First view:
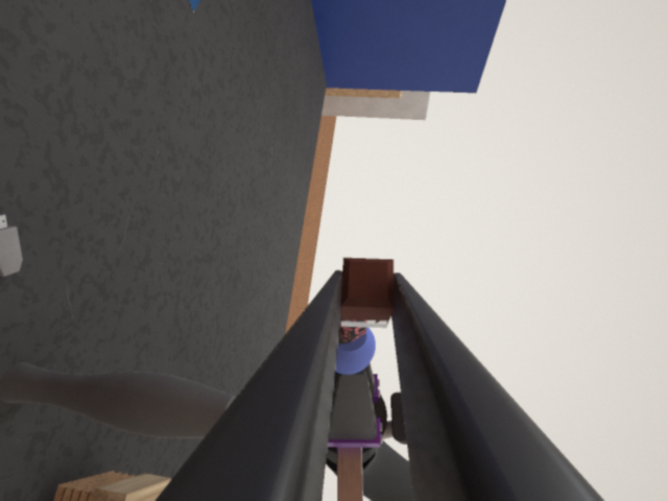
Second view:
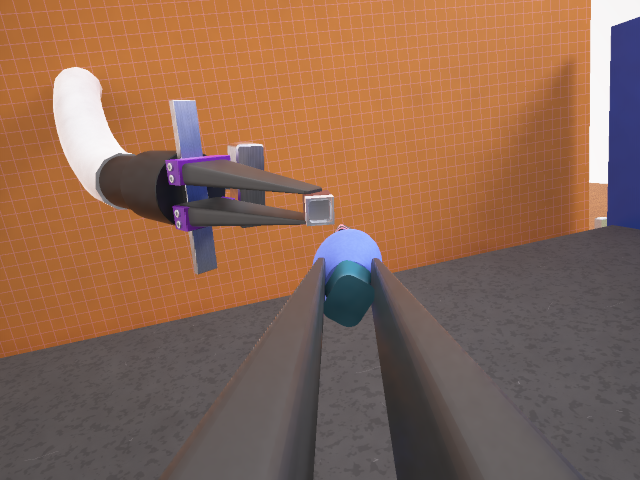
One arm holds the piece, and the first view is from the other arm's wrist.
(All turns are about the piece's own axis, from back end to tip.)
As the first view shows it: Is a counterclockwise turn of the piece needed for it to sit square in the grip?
no
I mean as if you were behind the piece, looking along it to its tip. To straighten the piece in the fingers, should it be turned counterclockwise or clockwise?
counterclockwise
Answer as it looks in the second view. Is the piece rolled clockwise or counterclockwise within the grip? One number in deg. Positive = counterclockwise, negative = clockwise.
-28.7
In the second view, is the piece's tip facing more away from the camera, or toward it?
away
